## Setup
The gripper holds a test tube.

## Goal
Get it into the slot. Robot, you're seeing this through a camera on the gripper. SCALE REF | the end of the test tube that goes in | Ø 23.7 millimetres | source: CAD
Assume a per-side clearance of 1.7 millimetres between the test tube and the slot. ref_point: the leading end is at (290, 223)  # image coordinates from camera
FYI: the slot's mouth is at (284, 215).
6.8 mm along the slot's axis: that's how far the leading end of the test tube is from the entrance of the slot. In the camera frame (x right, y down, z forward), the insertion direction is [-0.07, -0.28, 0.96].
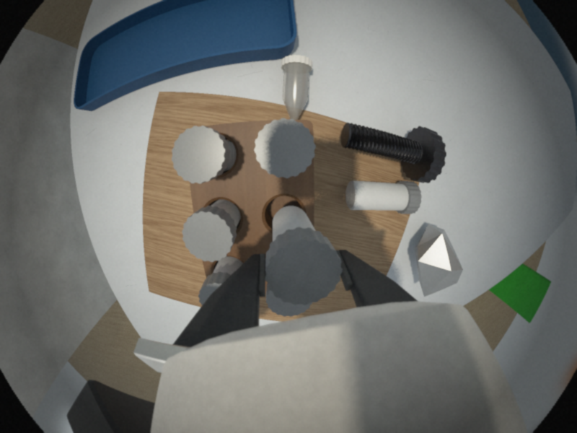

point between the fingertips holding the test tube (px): (300, 255)
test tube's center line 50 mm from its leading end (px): (300, 258)
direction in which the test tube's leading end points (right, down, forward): [-0.07, -0.28, 0.96]
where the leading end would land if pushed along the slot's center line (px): (289, 220)
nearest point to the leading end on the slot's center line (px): (284, 218)
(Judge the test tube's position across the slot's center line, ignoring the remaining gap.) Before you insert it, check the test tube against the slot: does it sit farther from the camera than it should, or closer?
Farther
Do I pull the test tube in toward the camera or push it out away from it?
Pull it in toward the camera, 3.8 mm.
